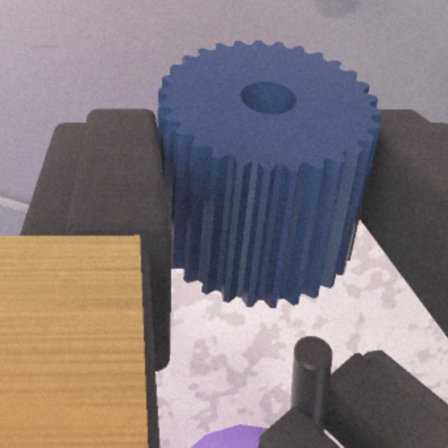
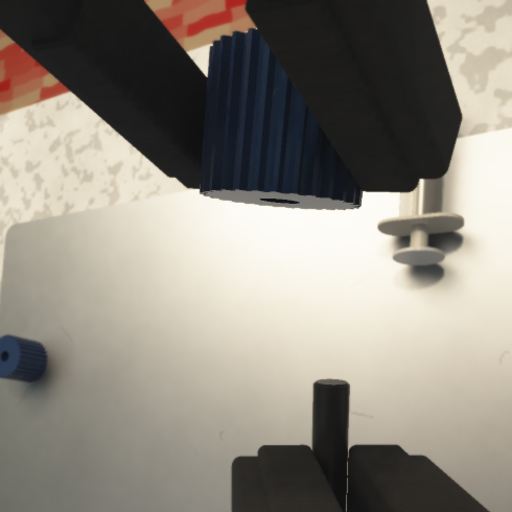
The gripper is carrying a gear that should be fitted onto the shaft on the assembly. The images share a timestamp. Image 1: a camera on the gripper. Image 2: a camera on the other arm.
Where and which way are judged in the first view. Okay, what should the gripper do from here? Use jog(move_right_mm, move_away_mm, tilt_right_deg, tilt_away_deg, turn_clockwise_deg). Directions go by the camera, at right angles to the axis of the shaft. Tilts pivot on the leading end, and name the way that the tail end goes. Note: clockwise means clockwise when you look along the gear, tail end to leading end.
jog(10.0, 2.8, -4, -3, 0)
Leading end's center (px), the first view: (252, 227)
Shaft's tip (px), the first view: (313, 350)
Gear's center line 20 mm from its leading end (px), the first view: (266, 113)
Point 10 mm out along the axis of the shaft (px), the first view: (316, 311)
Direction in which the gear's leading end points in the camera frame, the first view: [-0.02, 0.85, 0.52]
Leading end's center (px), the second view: (279, 201)
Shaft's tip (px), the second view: (331, 381)
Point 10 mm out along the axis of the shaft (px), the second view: (333, 323)
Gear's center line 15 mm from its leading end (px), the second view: (288, 107)
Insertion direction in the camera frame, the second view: [0.00, 0.99, 0.17]
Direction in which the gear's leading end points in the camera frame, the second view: [-0.09, 0.98, 0.19]
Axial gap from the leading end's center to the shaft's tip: 30.5 mm
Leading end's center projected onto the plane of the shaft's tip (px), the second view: (277, 376)
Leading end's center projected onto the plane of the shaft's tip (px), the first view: (250, 358)
